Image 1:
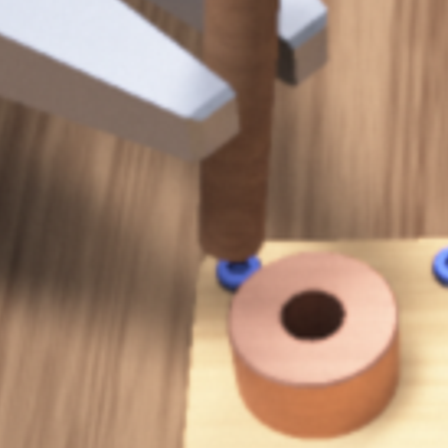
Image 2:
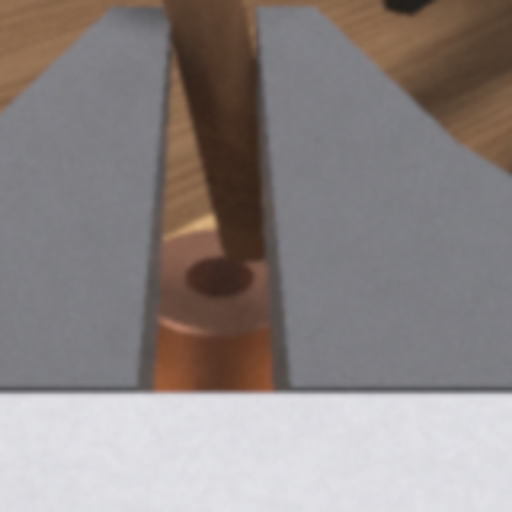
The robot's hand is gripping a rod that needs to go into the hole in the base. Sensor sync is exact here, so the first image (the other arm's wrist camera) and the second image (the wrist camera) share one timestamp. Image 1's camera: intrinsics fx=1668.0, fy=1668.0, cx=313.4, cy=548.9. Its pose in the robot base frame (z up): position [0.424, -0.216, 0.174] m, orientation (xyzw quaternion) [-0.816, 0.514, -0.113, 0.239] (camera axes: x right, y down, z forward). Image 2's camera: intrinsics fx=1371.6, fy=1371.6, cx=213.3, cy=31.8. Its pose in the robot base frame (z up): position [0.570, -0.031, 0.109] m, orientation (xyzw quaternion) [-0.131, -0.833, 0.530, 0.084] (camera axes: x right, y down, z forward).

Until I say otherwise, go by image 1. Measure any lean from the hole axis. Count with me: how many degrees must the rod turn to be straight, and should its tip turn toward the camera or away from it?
8 degrees, away from the camera.
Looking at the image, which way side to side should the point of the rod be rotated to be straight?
Right
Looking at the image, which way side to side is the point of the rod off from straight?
Left
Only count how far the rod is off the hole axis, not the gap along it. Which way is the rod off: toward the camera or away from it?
Away from the camera, 4.1 mm.
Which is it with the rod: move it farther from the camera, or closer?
Move it closer to the camera, 4.1 mm.
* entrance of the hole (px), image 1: (312, 315)
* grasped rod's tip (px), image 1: (231, 239)
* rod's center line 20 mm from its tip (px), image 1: (238, 91)
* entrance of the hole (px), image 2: (219, 276)
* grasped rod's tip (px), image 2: (256, 241)
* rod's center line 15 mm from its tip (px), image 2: (228, 116)
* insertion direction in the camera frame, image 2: [0.00, 0.91, 0.42]
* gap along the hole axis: 0.0103 m
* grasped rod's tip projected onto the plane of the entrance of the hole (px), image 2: (255, 322)
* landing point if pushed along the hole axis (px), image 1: (240, 297)
